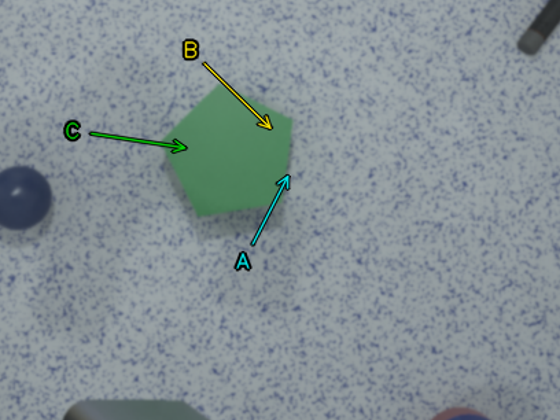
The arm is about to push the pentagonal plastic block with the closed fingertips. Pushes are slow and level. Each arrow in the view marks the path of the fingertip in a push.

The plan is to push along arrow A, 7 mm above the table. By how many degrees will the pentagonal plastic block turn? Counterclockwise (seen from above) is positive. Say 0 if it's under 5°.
38
